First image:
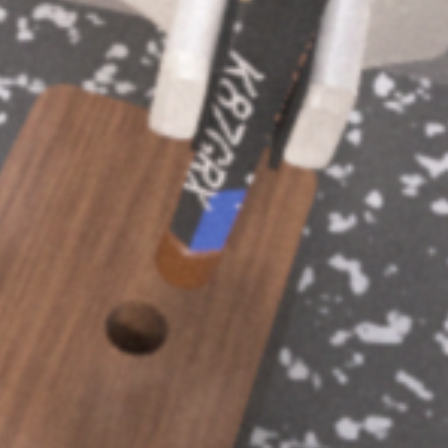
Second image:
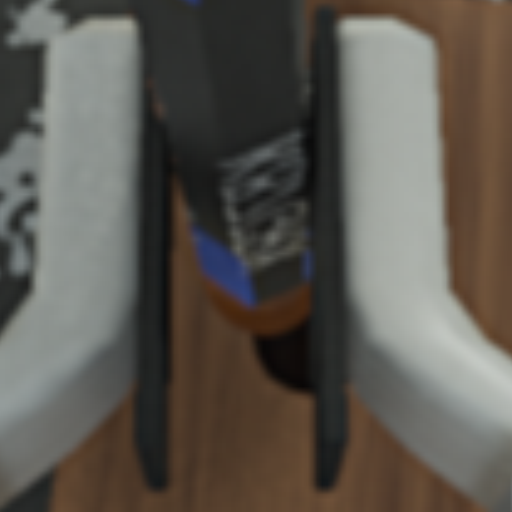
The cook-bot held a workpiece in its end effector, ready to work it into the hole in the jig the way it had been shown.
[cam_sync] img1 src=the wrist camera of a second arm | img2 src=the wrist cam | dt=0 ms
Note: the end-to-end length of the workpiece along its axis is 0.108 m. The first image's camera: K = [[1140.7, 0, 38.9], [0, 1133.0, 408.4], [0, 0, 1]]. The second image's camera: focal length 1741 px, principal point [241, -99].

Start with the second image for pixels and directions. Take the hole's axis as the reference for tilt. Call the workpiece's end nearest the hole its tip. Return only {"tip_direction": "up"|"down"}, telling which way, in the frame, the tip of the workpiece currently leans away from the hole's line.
{"tip_direction": "up"}
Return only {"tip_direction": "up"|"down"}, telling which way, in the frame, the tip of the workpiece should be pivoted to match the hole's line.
{"tip_direction": "down"}
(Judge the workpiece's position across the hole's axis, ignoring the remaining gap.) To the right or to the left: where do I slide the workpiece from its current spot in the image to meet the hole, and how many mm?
To the right, 4.8 mm
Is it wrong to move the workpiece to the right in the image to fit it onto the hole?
No
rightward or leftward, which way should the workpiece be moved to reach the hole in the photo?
rightward
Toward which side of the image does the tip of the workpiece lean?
Right
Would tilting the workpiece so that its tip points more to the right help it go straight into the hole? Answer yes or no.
no
